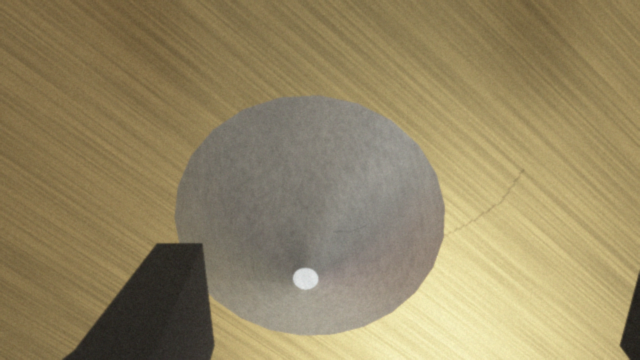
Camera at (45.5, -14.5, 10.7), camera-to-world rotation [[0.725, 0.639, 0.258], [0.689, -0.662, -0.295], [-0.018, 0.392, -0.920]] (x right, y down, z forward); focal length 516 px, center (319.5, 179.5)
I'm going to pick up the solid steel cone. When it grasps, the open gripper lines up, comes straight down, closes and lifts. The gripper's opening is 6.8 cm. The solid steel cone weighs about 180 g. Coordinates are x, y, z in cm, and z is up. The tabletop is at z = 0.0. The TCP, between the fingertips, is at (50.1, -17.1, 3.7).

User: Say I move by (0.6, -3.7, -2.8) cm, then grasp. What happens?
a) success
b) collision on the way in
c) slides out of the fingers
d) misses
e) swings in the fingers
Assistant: c

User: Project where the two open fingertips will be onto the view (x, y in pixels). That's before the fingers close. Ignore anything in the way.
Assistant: (158, 334) and (445, 334)

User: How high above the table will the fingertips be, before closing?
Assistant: 0.9 cm
